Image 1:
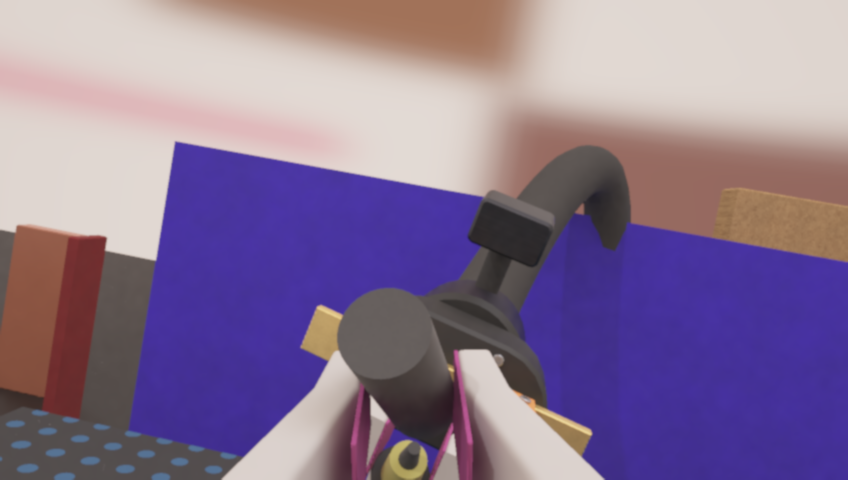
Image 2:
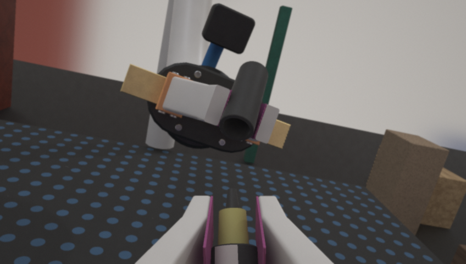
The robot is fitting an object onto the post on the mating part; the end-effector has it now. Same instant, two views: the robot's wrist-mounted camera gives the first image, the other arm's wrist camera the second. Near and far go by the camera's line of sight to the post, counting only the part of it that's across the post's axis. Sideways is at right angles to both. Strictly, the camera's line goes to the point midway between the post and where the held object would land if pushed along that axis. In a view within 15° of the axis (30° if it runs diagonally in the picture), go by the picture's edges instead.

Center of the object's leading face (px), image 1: (423, 403)
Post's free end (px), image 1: (414, 448)
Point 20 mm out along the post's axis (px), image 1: (428, 419)
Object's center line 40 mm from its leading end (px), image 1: (389, 341)
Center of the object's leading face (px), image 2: (236, 128)
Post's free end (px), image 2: (231, 189)
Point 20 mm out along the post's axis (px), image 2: (230, 146)
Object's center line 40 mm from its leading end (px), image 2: (251, 78)
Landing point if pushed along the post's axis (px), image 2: (238, 191)
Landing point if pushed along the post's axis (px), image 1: (402, 448)

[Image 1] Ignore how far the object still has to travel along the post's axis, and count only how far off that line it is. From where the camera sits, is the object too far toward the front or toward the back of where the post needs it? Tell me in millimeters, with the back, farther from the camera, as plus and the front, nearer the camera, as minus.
-2 mm

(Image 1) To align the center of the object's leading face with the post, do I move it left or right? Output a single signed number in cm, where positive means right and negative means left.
0.3

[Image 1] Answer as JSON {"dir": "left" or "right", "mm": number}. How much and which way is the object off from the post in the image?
{"dir": "left", "mm": 3}

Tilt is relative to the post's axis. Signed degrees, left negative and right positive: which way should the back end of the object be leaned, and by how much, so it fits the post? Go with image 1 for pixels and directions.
+14°

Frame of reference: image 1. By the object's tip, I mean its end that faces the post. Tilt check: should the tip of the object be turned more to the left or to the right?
left

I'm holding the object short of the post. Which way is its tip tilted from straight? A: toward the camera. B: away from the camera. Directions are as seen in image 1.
B

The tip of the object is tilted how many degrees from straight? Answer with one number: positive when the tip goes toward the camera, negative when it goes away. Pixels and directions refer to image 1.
-16°
